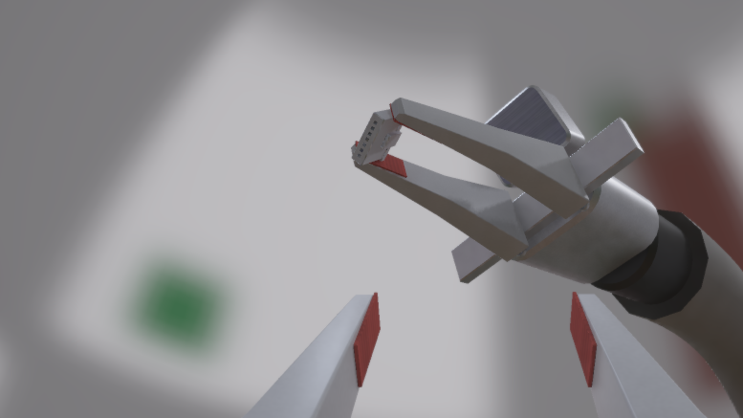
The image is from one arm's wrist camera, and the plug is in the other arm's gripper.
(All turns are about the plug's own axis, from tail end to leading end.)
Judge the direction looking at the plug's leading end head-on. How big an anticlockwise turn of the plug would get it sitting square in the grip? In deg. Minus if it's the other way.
-16

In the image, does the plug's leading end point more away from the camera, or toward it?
Toward

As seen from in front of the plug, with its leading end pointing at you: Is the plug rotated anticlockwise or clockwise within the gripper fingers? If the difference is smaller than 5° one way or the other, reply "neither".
Anticlockwise
